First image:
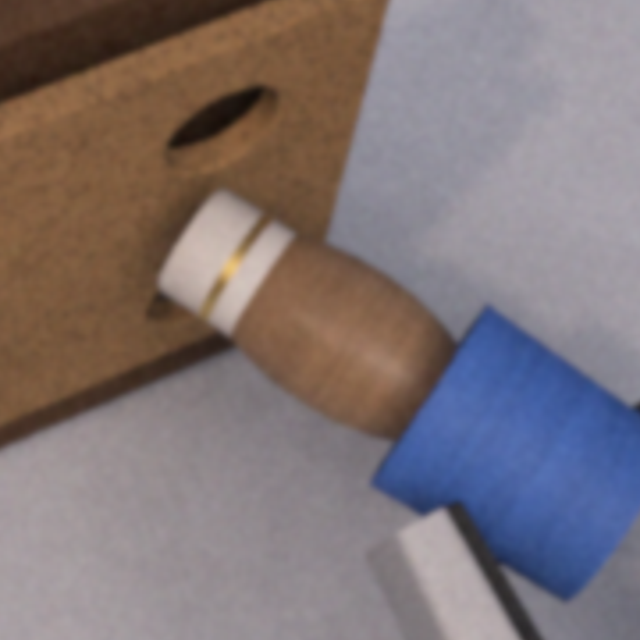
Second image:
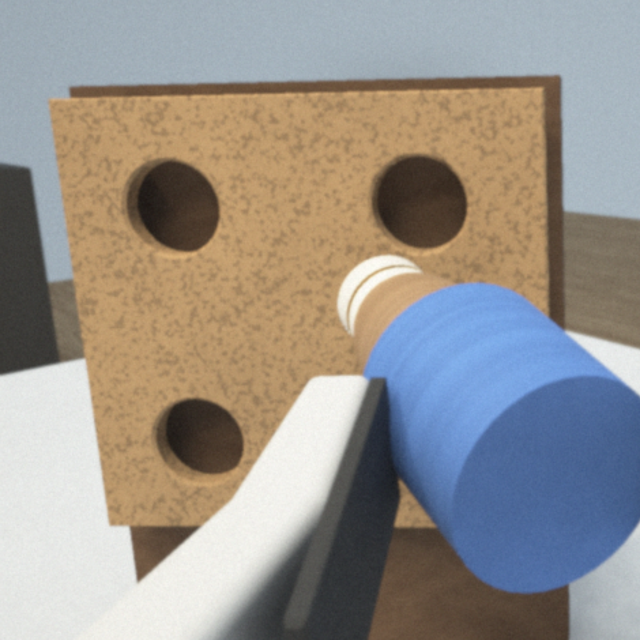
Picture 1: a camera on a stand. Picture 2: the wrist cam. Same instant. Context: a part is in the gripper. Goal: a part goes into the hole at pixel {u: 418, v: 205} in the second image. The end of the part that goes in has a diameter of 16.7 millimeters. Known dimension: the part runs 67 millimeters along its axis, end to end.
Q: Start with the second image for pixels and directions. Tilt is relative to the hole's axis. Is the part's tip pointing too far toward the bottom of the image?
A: No
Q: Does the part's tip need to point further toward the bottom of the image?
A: Yes
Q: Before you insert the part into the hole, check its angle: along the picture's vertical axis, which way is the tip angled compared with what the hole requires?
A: Up
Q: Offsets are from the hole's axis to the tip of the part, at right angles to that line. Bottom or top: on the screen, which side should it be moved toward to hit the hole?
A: top
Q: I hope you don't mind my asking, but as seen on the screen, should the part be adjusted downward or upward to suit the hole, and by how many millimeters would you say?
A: Upward, 16 mm
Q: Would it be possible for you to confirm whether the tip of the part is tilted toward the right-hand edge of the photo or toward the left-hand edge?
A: It is tilted toward the left-hand edge.
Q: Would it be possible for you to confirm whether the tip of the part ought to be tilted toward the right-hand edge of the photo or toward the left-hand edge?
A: It ought to be tilted toward the right-hand edge.
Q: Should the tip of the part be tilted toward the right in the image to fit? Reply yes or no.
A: yes
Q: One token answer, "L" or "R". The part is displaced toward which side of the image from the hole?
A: L
